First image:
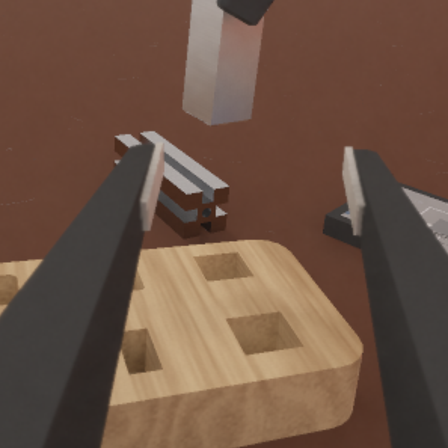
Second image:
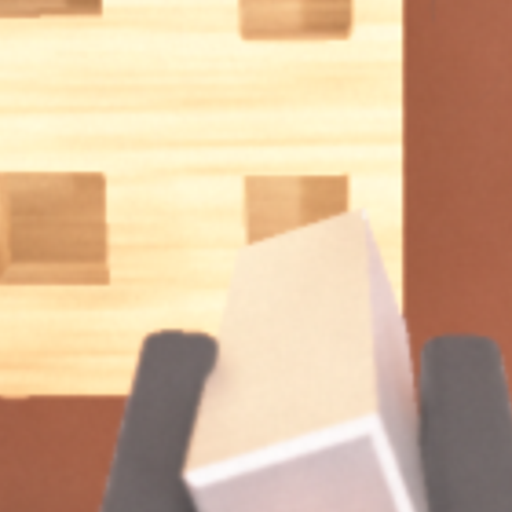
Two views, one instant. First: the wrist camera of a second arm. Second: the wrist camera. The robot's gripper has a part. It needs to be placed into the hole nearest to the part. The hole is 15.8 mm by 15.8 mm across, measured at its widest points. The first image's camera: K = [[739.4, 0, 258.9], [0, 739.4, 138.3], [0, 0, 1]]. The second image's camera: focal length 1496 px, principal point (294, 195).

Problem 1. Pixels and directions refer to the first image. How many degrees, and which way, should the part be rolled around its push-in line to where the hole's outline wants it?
19° clockwise.
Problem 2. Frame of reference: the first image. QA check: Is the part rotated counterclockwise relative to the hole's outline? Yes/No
Yes
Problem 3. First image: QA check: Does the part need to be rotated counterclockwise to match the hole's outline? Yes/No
No
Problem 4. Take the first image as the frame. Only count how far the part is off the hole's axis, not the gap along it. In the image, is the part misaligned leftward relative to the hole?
Yes
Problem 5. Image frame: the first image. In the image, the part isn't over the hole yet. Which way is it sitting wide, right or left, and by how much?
Left, 6.3 mm
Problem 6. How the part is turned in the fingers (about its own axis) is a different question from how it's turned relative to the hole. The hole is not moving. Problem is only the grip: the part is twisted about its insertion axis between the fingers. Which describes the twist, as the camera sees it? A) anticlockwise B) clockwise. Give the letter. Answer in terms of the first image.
A
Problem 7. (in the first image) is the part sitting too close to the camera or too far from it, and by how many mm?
too far from the camera, 1.4 mm
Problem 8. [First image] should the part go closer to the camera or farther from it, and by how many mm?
closer to the camera, 1.4 mm
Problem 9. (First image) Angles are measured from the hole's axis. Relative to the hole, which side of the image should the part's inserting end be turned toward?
Right
